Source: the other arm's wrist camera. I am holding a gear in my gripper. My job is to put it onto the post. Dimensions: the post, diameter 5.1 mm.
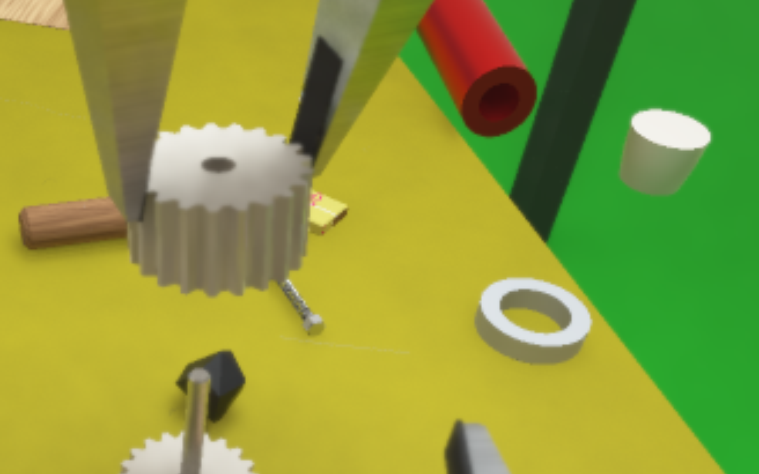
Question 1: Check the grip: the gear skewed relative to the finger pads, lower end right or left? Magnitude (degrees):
2 degrees right
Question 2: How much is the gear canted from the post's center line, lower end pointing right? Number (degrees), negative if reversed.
+4
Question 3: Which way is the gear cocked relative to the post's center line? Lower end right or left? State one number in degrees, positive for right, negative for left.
+4
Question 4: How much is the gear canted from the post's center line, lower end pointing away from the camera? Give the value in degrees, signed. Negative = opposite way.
-3
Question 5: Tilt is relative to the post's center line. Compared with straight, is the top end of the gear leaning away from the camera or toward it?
Away
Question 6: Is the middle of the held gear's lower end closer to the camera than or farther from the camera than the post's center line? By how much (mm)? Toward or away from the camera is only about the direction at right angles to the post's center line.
1.1 mm closer
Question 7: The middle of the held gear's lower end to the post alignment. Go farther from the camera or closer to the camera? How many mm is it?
1.1 mm farther
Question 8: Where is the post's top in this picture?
(199, 374)
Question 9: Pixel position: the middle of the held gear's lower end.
(217, 248)
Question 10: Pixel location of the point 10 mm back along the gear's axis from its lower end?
(217, 203)
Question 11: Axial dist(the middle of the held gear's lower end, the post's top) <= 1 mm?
no
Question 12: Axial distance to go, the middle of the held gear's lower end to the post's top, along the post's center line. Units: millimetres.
35.1 mm
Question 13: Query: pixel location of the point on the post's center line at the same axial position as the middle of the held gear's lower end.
(212, 244)
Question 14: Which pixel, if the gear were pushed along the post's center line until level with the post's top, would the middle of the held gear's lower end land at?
(203, 377)
